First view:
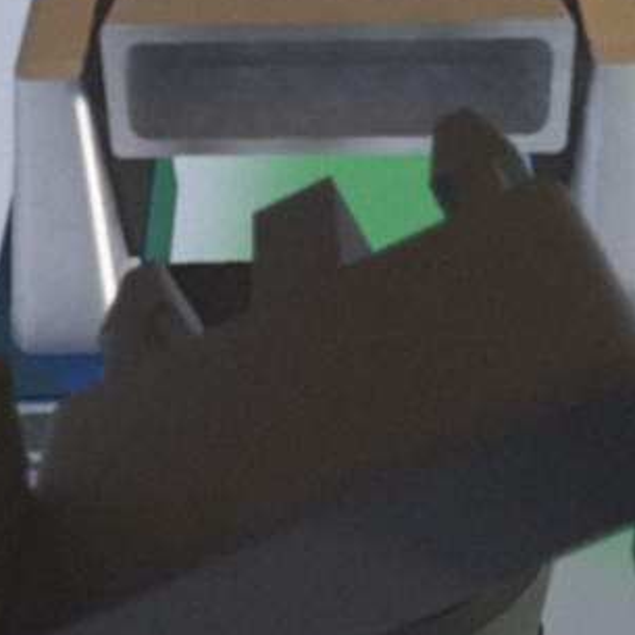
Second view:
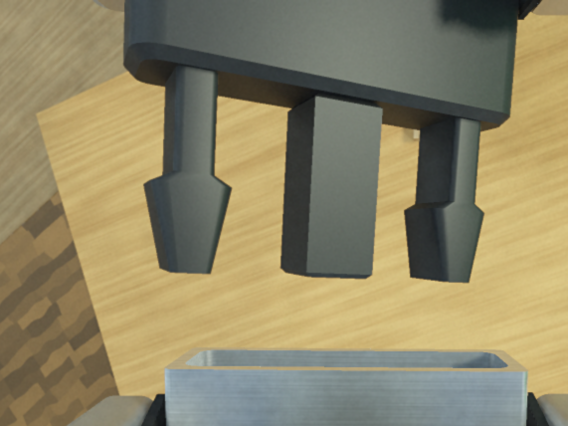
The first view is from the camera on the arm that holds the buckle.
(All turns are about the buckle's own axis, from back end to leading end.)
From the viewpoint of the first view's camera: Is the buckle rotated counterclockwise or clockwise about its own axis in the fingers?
counterclockwise
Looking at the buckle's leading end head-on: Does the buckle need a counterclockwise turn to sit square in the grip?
yes
